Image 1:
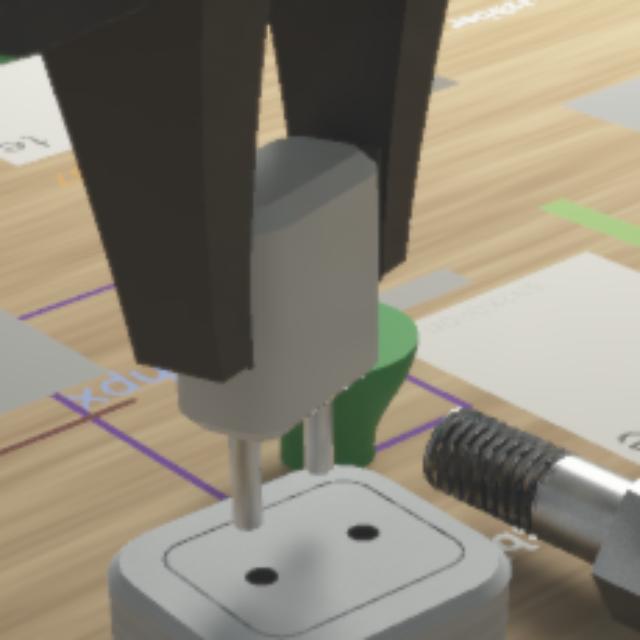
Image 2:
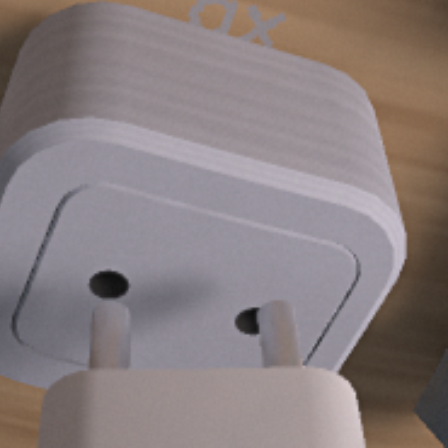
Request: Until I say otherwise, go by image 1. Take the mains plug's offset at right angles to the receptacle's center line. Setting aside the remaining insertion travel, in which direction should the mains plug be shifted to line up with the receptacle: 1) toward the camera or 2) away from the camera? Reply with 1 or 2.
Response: 1

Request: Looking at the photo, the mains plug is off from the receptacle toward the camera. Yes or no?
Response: No

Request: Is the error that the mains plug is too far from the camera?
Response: Yes

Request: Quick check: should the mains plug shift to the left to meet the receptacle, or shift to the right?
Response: It should shift to the right.

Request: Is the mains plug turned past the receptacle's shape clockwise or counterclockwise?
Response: counterclockwise

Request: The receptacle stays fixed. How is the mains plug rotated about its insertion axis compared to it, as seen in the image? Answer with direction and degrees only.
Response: counterclockwise 19 degrees

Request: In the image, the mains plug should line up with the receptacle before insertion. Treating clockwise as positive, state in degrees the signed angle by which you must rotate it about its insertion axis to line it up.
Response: +19°

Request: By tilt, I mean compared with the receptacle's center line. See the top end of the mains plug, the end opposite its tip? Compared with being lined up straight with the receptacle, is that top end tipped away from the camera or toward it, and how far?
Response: Away from the camera, 2 degrees.

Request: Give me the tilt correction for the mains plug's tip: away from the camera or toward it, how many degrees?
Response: Away from the camera, 2°
